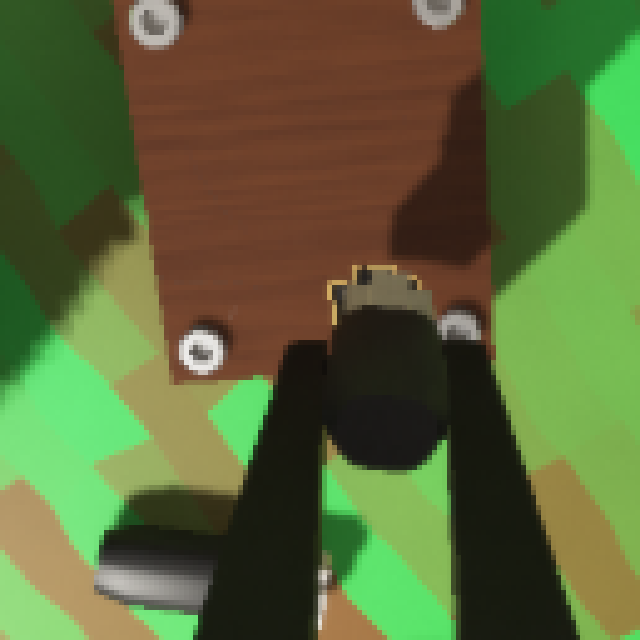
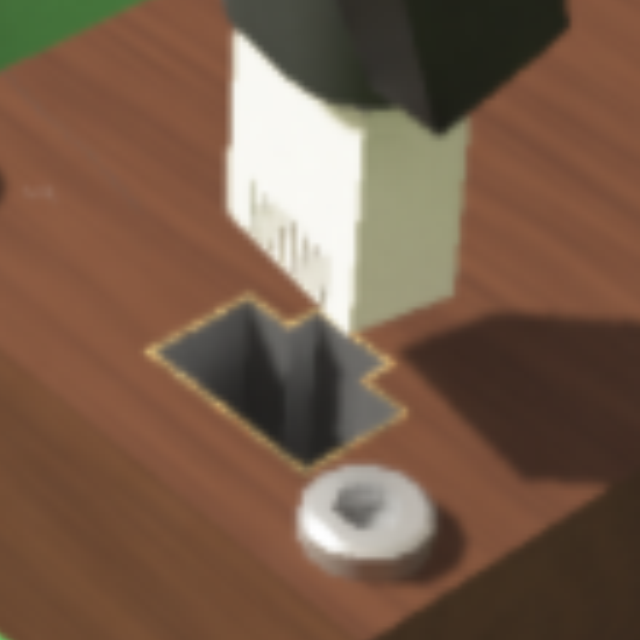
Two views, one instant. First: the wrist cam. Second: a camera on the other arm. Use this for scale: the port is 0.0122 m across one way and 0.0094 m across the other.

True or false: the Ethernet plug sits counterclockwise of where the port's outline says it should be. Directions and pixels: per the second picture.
False.

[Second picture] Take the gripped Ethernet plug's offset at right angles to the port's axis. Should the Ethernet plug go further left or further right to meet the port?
left
